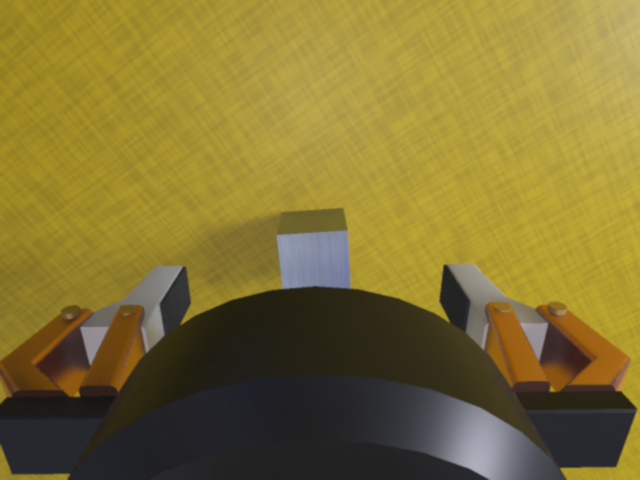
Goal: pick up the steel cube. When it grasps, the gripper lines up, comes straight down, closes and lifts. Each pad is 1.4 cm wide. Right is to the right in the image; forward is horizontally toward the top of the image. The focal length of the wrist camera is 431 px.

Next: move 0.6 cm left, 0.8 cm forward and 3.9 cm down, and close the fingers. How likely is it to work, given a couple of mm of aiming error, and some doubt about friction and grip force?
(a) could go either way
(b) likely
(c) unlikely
a
